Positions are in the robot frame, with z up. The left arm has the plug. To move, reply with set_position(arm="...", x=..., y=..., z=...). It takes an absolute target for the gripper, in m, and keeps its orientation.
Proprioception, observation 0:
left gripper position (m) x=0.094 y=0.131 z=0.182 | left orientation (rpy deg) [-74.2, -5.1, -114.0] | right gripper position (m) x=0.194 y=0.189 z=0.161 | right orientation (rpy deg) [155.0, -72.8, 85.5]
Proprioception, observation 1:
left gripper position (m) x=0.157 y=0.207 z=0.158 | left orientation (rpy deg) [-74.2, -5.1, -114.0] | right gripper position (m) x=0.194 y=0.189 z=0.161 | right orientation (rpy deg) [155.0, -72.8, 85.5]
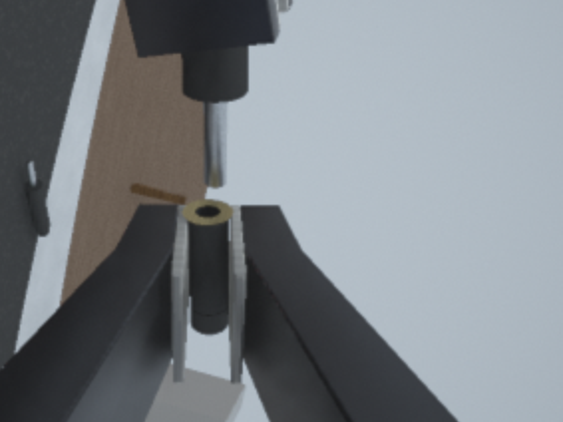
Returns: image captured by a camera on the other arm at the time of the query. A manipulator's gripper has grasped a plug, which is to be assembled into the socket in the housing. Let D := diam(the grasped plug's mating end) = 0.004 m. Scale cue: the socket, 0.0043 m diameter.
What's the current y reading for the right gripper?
0.189
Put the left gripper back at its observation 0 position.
set_position(arm="left", x=0.094, y=0.131, z=0.182)
